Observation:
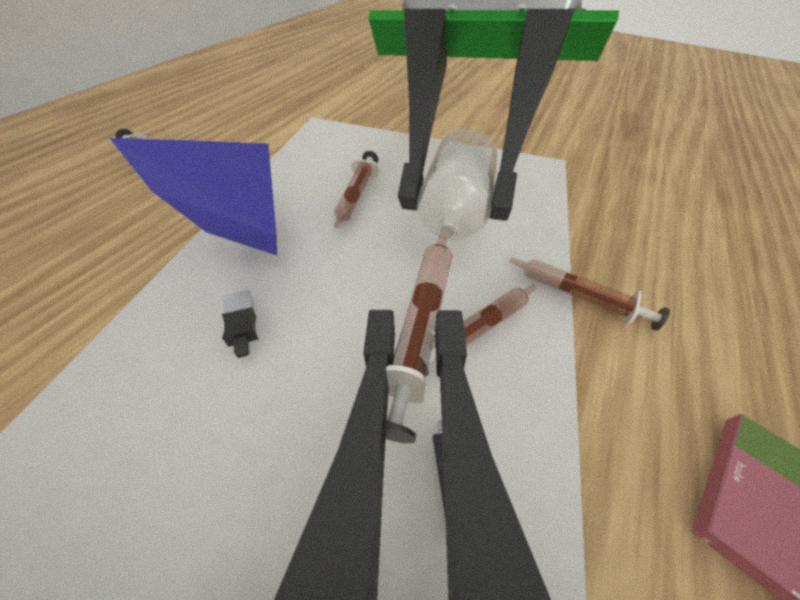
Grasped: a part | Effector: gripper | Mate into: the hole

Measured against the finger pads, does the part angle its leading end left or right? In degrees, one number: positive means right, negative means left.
12
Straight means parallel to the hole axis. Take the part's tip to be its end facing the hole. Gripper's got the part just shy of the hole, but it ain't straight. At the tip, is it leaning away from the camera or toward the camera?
Toward
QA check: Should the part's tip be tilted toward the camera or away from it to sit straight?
The tip should be tilted 5° away from the camera.
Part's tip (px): [443, 234]
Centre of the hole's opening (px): [446, 232]
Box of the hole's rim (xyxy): [440, 226, 453, 237]
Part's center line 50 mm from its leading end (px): [420, 324]
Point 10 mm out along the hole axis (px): [443, 245]
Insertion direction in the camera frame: [0.24, -0.72, 0.65]
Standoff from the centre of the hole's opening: 1 mm
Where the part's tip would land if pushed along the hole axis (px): [444, 232]
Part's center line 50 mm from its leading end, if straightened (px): [421, 317]
